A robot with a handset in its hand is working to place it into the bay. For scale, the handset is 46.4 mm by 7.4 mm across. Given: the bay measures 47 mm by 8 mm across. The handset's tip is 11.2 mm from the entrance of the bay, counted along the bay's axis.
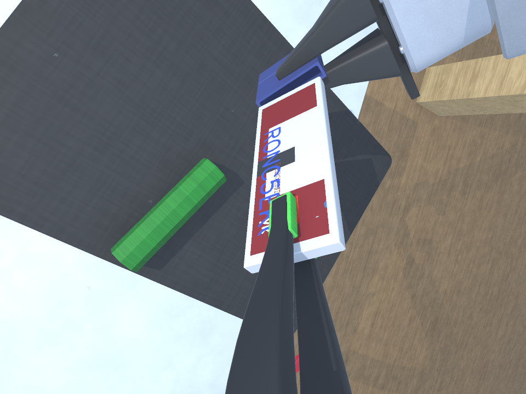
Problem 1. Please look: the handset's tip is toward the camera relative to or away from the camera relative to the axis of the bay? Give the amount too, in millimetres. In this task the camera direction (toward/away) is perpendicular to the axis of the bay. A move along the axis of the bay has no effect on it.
0 mm

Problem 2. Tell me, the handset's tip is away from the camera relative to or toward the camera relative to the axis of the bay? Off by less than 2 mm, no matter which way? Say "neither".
neither

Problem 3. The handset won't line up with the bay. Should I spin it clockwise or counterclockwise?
Spin it 3° counterclockwise.

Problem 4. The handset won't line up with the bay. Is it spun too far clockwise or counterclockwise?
It's spun 3° too far clockwise.

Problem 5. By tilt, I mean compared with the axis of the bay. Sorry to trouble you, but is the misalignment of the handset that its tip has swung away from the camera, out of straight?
No

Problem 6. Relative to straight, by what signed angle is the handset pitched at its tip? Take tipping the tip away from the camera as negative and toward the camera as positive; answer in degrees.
+9°

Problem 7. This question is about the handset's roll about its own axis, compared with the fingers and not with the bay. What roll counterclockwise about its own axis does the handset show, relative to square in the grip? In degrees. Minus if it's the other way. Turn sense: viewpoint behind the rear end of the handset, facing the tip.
-3
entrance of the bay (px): [289, 89]
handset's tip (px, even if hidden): [290, 96]
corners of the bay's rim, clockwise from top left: [259, 103], [317, 65], [323, 75], [265, 111]
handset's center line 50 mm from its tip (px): [290, 147]
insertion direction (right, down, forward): [0.04, -0.66, 0.75]
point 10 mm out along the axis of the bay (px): [290, 95]
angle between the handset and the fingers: 9°
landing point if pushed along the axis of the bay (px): [289, 89]
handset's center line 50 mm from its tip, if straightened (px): [291, 135]
